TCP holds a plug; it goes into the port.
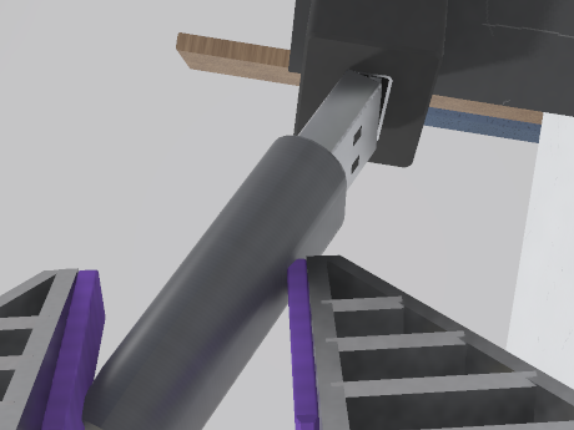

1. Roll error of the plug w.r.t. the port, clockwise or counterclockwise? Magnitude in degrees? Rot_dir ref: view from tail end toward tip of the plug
5° counterclockwise

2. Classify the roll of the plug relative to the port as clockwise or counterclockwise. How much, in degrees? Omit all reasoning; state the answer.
5° counterclockwise

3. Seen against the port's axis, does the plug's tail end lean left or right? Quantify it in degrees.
23° left

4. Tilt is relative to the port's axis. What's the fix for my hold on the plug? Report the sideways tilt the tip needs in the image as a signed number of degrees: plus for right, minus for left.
-23°

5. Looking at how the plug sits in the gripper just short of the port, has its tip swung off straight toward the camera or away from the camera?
Its tip has swung 2° away from the camera.

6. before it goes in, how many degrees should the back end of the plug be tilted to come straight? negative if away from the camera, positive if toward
-2°

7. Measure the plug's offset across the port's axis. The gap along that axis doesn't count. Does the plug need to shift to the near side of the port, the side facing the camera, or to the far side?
far

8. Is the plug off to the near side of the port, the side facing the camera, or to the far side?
near

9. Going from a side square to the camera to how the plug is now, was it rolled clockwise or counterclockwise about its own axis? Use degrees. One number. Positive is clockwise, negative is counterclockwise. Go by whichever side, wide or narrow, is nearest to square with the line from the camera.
-20

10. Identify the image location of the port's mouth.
(362,107)

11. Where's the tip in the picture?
(362,109)

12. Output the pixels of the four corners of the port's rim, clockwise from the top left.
(348,71), (389,78), (375,140), (336,134)

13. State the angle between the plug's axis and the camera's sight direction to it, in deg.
54

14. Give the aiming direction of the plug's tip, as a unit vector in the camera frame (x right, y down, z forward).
[0.49, -0.73, 0.48]

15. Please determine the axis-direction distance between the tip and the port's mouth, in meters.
0.0012

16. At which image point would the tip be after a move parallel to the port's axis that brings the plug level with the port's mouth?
(363,101)
